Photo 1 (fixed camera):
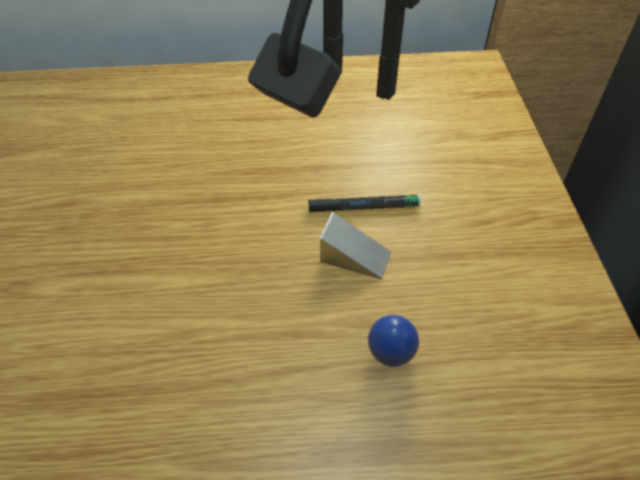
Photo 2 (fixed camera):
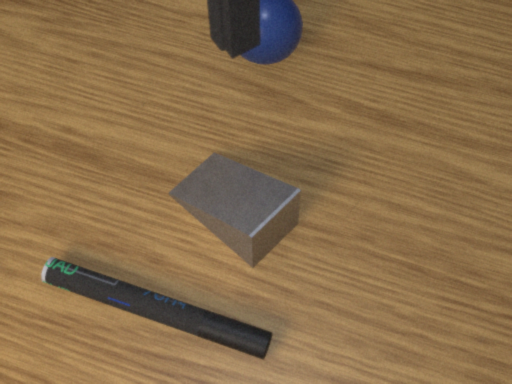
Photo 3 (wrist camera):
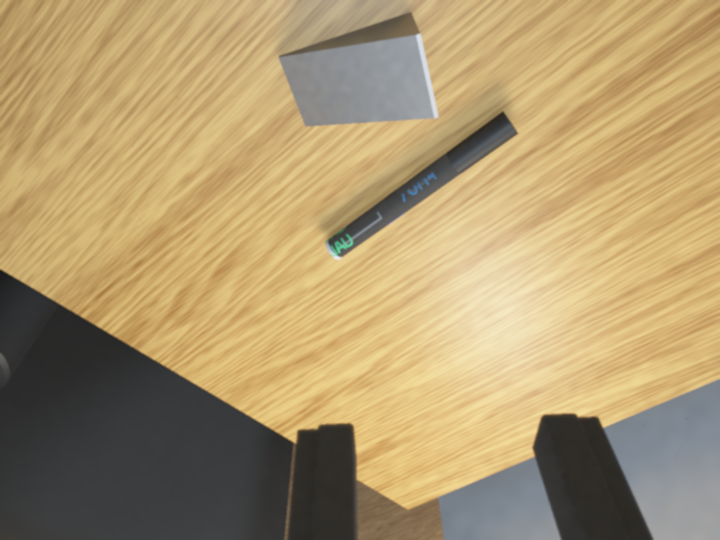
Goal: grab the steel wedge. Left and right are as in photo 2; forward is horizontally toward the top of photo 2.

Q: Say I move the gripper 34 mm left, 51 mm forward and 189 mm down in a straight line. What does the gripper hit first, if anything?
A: Nothing
